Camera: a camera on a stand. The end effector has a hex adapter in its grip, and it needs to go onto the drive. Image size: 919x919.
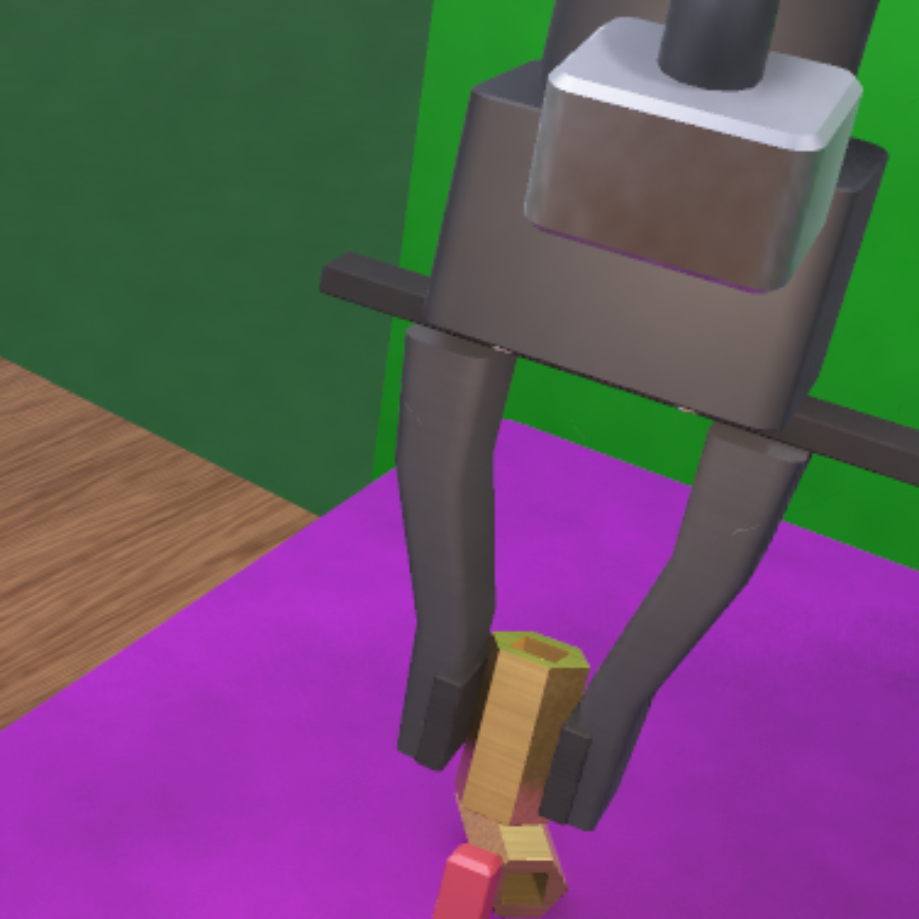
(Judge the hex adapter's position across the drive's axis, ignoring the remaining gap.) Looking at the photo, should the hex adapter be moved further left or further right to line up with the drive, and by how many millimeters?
Further left, 2 mm

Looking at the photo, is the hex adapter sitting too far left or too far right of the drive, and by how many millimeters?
Too far right, 2 mm

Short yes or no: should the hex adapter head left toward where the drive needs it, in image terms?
Yes

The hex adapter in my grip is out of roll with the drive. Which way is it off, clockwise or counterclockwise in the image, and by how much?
Clockwise, by 5°.

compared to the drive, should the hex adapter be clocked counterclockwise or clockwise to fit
counterclockwise

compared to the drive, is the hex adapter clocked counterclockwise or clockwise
clockwise

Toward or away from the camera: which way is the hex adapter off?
Away from the camera
